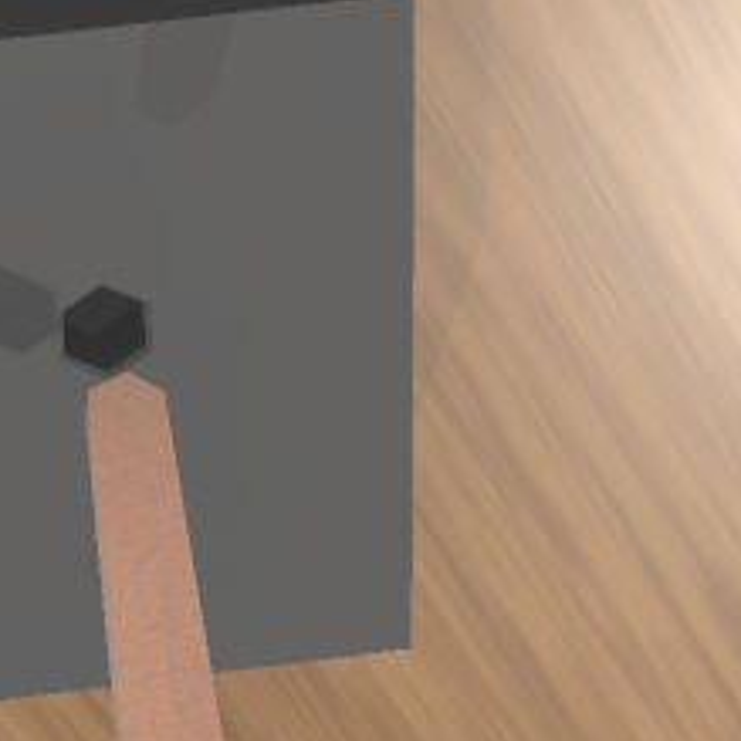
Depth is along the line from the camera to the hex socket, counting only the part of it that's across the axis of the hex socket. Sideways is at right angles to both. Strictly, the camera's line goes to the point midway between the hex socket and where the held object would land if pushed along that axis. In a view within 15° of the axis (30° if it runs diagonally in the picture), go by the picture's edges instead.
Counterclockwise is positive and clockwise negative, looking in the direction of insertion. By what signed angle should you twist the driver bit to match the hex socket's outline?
+4.9°
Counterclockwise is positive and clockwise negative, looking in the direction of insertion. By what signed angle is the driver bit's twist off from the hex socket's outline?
-4.9°
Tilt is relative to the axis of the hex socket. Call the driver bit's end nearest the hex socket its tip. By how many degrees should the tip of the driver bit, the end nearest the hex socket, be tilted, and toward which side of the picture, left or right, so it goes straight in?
5.6° to the left
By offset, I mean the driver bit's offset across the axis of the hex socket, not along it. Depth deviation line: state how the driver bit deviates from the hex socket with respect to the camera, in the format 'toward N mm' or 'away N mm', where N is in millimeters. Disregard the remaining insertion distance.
away 2 mm
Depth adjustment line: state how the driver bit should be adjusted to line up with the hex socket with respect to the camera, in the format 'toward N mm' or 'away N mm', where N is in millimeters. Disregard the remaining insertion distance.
toward 2 mm
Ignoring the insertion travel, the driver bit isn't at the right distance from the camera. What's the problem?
It's too far from the camera.
